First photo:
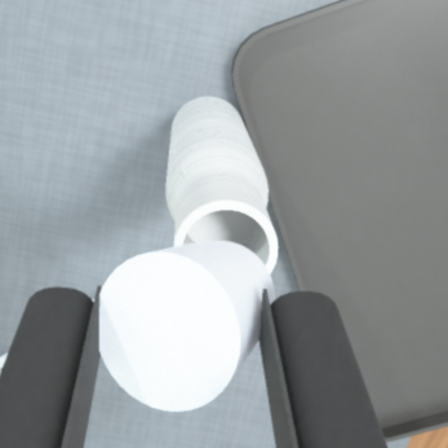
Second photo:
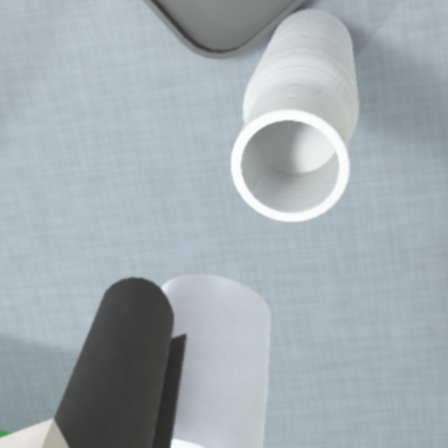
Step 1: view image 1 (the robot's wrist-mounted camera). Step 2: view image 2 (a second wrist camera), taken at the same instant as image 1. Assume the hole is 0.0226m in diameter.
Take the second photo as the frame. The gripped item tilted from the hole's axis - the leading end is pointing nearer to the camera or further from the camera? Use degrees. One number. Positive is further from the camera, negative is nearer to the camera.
-26
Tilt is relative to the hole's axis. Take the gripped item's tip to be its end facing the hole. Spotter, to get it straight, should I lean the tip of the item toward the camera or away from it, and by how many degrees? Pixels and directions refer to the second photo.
Away from the camera, 26°
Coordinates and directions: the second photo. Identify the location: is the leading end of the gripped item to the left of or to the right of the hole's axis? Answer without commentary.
left
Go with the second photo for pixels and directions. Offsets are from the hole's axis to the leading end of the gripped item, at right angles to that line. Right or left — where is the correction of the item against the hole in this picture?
Right
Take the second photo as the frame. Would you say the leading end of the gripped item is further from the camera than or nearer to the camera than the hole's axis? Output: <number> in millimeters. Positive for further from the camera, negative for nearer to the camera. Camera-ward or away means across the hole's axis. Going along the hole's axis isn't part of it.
9.6
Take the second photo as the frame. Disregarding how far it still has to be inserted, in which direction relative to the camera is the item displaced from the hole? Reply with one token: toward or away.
away
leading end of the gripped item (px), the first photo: x=223, y=293
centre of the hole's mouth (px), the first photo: x=225, y=250
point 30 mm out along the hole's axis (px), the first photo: x=234, y=307
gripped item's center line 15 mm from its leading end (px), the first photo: x=192, y=312
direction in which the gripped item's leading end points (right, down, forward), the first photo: [0.41, -0.04, 0.91]
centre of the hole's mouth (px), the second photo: x=289, y=167
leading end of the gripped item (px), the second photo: x=214, y=308
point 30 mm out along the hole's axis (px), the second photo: x=279, y=225
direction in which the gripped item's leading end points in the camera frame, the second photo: [0.17, -0.67, 0.73]
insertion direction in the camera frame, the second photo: [0.13, -0.27, 0.95]
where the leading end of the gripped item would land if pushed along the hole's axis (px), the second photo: x=248, y=197
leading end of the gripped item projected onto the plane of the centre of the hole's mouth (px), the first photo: x=212, y=207
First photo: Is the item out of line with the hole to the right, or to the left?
left
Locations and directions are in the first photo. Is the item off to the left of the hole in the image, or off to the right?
It's off to the left.
